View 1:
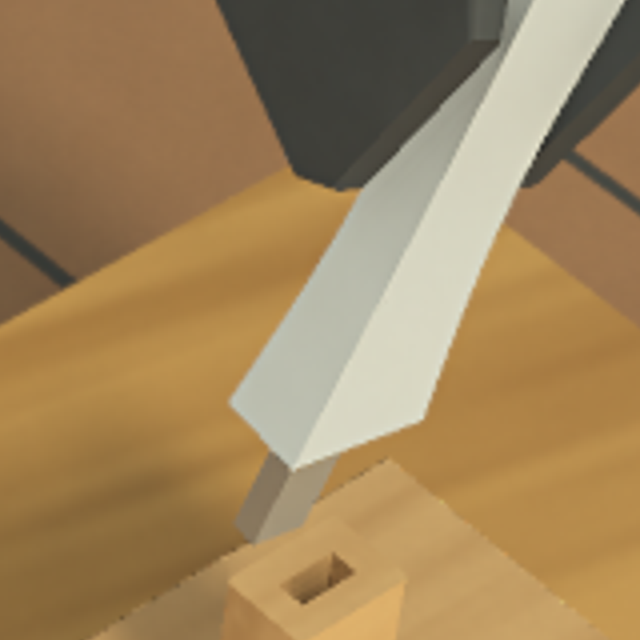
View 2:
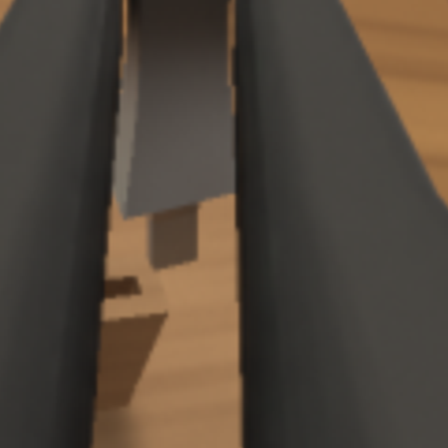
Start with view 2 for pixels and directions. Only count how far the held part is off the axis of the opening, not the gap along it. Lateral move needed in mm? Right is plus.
-3 mm
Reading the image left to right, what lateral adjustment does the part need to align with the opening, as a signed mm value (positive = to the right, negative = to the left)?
-3 mm
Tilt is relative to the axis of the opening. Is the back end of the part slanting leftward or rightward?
It slants leftward.
